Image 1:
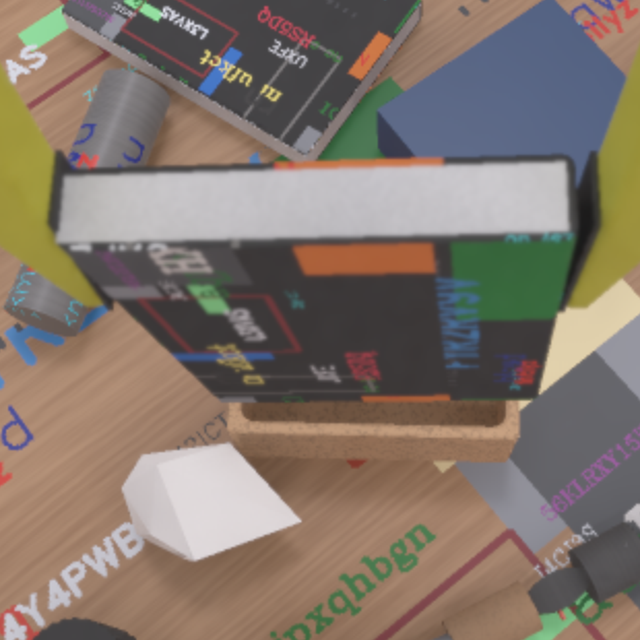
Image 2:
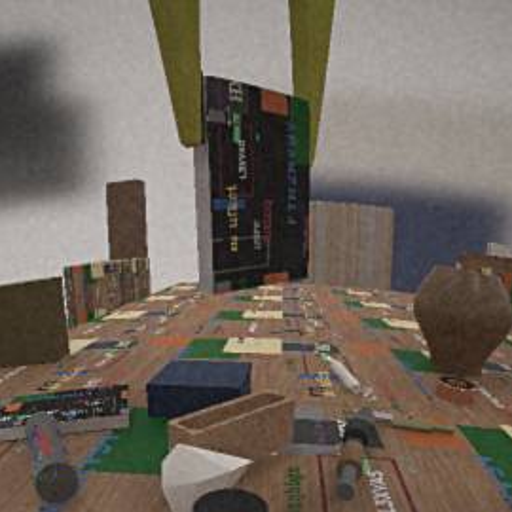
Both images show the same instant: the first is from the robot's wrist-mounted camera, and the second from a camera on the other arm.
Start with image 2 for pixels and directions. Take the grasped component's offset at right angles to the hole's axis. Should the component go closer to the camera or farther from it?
Farther
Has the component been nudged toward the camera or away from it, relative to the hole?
Toward it
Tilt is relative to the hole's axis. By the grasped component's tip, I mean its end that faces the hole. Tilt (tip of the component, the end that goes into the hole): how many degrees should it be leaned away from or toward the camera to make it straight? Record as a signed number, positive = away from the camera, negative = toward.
-5°
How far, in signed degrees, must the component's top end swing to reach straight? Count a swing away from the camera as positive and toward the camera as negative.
+5°
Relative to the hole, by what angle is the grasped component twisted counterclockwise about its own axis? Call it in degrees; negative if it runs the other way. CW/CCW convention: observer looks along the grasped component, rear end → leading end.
1
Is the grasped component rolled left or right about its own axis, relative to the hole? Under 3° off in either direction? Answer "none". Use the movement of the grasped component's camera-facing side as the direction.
none
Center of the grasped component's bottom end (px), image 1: [375, 374]
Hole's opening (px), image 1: [373, 394]
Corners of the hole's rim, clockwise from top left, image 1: [243, 363], [506, 368], [506, 426], [239, 420]
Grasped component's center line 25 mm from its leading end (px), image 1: [362, 337]
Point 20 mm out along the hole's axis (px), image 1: [371, 369]
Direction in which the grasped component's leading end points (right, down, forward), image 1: [0.10, 0.28, 0.95]
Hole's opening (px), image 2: [235, 408]
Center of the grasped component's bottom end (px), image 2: [258, 283]
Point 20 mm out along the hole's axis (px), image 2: [235, 367]
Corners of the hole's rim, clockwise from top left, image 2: [175, 421], [268, 390], [288, 397], [194, 430]
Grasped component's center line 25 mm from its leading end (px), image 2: [258, 224]
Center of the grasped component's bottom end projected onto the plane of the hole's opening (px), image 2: [256, 414]
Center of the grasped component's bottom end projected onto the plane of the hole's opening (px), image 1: [379, 446]
